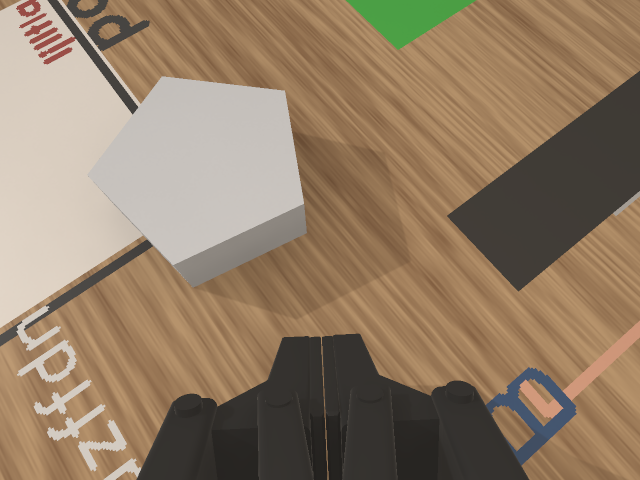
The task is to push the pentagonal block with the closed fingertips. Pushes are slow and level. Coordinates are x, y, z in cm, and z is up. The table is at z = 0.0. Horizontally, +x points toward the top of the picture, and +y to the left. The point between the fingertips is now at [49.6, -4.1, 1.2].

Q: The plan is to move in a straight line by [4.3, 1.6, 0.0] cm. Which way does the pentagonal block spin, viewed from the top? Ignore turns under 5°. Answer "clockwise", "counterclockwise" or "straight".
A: counterclockwise

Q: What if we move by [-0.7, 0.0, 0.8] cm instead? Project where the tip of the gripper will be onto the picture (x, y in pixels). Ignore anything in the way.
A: [323, 406]

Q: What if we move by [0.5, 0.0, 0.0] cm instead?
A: [323, 352]

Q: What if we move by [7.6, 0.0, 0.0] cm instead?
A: [322, 97]

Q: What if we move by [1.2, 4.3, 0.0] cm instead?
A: [140, 321]

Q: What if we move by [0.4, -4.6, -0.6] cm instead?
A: [515, 360]

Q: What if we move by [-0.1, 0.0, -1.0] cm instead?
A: [323, 382]
